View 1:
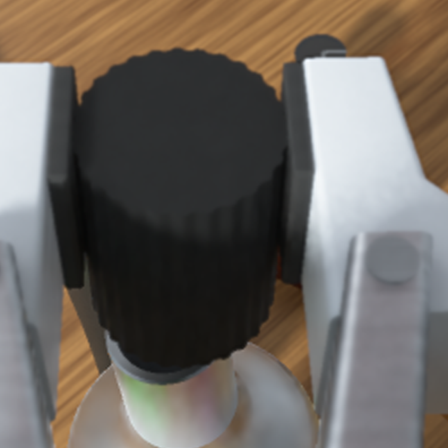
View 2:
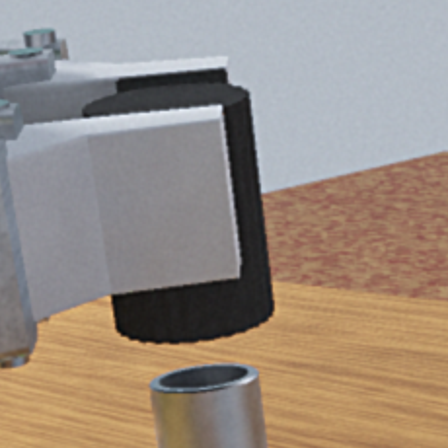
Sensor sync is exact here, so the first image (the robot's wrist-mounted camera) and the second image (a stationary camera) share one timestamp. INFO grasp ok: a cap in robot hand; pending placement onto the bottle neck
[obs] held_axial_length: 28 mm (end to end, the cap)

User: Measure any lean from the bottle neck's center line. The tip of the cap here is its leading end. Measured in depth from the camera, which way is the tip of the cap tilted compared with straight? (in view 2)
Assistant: Away from the camera
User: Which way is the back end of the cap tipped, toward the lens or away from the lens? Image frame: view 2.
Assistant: Toward the lens
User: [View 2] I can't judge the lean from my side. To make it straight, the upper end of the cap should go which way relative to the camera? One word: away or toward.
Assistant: away
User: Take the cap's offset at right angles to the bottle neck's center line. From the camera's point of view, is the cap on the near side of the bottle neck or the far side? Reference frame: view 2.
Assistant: The near side.
